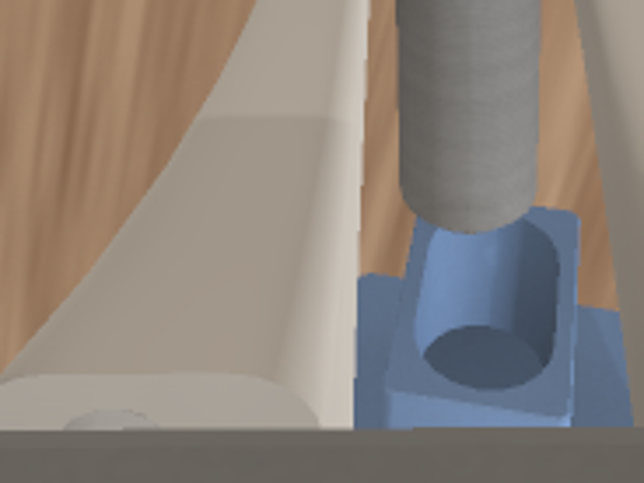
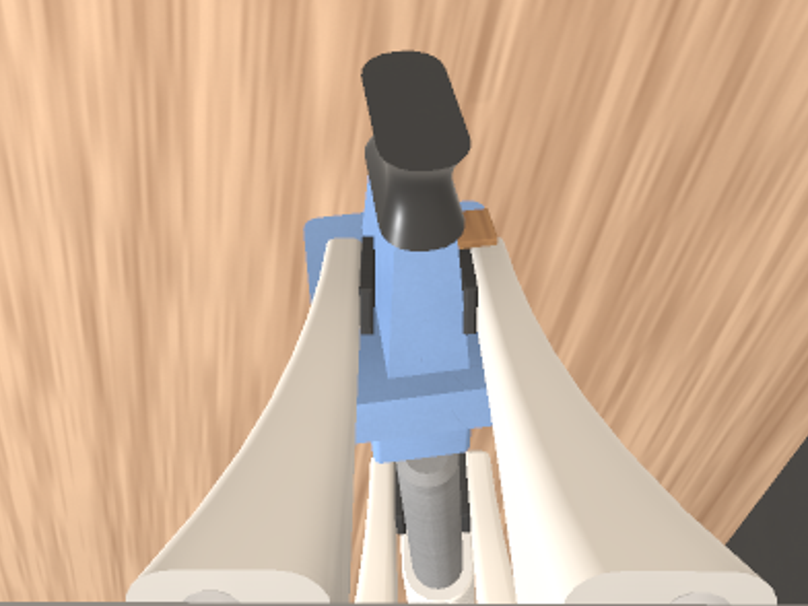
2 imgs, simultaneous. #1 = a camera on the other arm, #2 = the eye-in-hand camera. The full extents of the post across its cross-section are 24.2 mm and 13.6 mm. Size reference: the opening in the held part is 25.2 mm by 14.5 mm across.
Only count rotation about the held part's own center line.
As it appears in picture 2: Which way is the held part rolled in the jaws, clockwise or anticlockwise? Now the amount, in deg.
Anticlockwise, 8 deg
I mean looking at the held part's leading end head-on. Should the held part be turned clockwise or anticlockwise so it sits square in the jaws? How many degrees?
Anticlockwise, 8 deg
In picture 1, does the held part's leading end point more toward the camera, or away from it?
Toward
